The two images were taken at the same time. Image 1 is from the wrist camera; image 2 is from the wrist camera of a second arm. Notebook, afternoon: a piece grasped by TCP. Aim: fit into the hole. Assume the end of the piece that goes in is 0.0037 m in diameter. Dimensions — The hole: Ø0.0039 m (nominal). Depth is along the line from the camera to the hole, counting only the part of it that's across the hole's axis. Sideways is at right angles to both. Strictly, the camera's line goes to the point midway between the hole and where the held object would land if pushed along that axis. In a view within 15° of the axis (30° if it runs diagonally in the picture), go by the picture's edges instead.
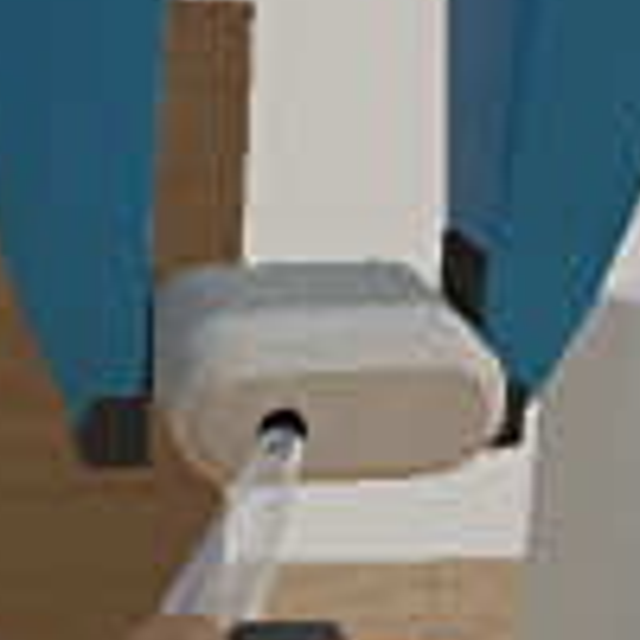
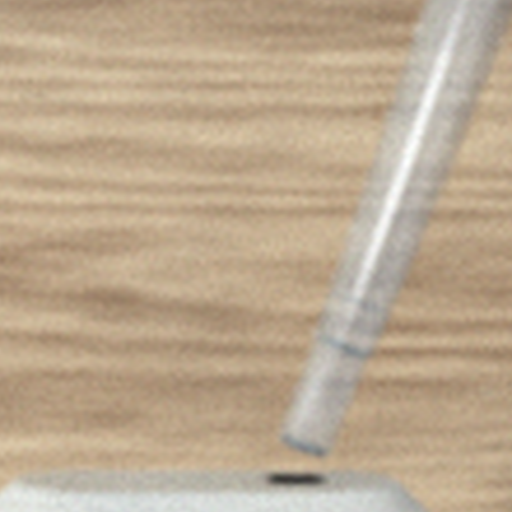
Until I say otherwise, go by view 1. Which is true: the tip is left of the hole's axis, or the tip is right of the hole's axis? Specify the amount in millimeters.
Left, 0.9 mm
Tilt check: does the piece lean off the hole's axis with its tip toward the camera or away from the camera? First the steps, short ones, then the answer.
Tip at (280, 450)
30 mm back along its center line: (227, 577)
If it were straight, that would be at (376, 625)
The difference has a component of 98.7 px toward the camera
At about 12.47 px/mm, that's 98.7 / 12.47 = 7.9 mm
Its tail end leans asin(7.9 / 30) = 15° that way, so its tip points away from the camera
Answer: Away
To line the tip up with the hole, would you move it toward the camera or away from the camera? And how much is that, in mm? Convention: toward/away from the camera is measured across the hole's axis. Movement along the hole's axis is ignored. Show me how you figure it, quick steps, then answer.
View 1: tip at (280, 450), hole at (282, 430)
View 2: tip at (303, 446), hole at (295, 479)
Let g be the gap along the axis, d the offset away from view 1's camera, and s the offset to the right in view 1
s ≈ -0.9 mm
In view 1 it looks 1.3 mm out along the axis: 0.45 g + 0.89 d + 0.01 s = 1.3
In view 2 it looks 2.2 mm out along the axis: 0.99 g + 0.13 d - 0.1 s = 2.2
Solving: g = 2.1 mm, d = 0.4 mm
Answer: Toward, 0.4 mm
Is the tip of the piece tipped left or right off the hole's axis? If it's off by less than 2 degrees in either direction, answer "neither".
Right
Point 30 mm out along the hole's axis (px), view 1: (377, 600)
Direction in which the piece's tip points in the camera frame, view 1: [0.28, -0.08, 0.96]
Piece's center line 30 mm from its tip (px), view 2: (467, 12)
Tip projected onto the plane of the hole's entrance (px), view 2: (302, 477)
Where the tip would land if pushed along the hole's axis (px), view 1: (274, 440)
